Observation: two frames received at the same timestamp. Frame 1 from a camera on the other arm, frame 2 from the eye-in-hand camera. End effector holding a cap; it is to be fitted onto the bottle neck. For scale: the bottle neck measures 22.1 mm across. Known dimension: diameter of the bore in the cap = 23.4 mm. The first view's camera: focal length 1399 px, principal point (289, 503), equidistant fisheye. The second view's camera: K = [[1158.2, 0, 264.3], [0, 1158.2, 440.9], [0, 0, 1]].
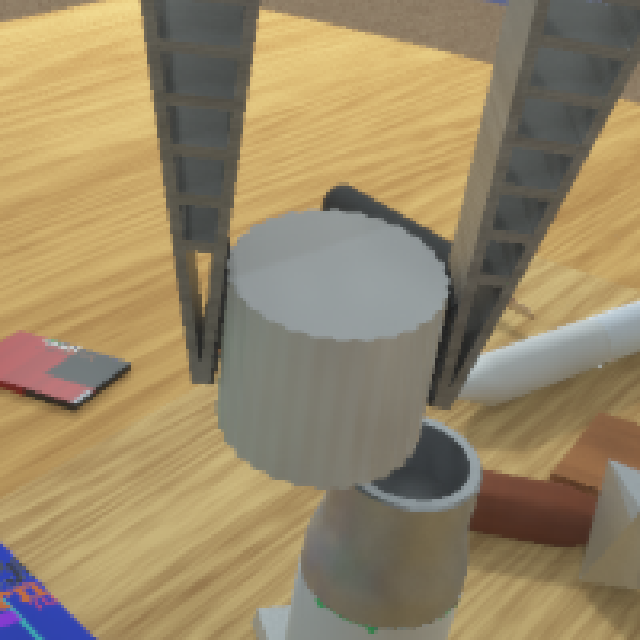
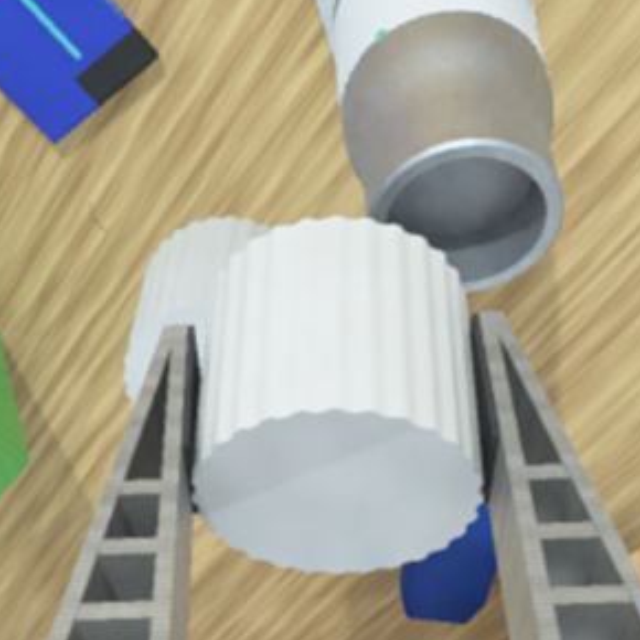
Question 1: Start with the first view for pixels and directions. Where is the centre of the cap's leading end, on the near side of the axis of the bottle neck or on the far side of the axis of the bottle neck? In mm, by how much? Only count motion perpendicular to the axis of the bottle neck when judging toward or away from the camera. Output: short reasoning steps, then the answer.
The first view: leading end at (318, 417), bottle neck at (410, 458)
The second view: leading end at (336, 313), bottle neck at (465, 223)
Let g be the gap along the axis, d the offset away from the first view's camera, and s the offset to the right in the first view
s ≈ -14.0 mm
In the first view it looks 2.5 mm out along the axis: 0.78 g + 0.63 d + 0.03 s = 2.5
In the second view it looks 6.7 mm out along the axis: 0.65 g - 0.7 d + 0.3 s = 6.7
Solving: g = 9.3 mm, d = -6.9 mm
Answer: near side, 6.9 mm
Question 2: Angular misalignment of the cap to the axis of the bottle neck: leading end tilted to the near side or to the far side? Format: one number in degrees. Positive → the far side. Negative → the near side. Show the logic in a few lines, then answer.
Leading end at (318, 417)
20 mm back along its center line: (334, 302)
If it were straight, that would be at (341, 298)
The difference has a component of 5.1 px to the near side
At about 4.25 px/mm, that's 5.1 / 4.25 = 1.2 mm
Its back end leans asin(1.2 / 20) = 3° that way, so its leading end points to the far side
Answer: 3
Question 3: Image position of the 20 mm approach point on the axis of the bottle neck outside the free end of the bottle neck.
(437, 349)
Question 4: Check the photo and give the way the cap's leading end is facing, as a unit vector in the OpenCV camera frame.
[-0.09, 0.70, 0.71]
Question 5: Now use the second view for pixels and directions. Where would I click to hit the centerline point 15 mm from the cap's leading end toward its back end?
(336, 419)
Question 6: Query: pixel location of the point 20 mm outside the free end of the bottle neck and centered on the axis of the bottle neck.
(488, 349)
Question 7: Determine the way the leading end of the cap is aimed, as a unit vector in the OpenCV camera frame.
[0.04, -0.80, 0.60]
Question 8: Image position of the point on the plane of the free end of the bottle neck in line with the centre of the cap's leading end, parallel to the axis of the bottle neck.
(333, 257)
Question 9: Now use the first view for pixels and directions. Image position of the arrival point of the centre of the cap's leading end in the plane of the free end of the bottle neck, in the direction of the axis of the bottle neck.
(309, 467)
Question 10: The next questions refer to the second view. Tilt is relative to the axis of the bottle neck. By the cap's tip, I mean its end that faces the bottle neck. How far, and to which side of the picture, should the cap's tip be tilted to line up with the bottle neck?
3° to the left
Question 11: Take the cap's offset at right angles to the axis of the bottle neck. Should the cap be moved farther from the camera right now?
No
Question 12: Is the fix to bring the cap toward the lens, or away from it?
Toward the lens, 2.2 mm.
